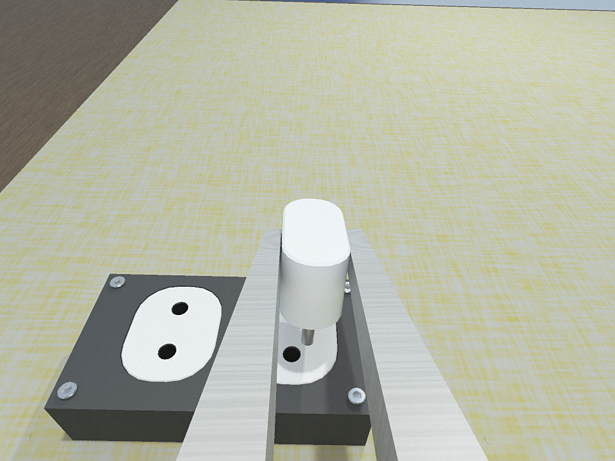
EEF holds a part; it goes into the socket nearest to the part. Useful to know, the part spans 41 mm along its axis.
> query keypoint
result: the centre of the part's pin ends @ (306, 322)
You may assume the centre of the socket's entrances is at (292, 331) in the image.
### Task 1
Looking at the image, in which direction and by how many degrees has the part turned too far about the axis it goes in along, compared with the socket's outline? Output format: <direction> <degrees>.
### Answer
counterclockwise 2
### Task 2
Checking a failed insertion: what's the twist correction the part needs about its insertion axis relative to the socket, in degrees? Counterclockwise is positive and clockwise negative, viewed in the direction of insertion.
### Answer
-2°
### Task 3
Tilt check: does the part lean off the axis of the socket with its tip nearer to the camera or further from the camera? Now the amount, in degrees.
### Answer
Nearer, 11 degrees
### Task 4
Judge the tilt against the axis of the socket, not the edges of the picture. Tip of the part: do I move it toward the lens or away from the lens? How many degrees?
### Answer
Away from the lens, 11°
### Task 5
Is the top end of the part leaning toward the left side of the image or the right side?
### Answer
Right side
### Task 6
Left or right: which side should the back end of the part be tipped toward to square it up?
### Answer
Left
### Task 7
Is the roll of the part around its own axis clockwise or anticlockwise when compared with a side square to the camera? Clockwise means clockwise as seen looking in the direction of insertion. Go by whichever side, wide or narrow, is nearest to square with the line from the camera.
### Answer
Anticlockwise
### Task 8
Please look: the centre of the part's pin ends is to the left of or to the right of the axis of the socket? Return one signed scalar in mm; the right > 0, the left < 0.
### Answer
5.1
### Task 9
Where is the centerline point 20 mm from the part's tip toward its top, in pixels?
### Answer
(310, 279)
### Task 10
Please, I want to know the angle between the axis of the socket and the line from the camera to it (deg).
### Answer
34 degrees
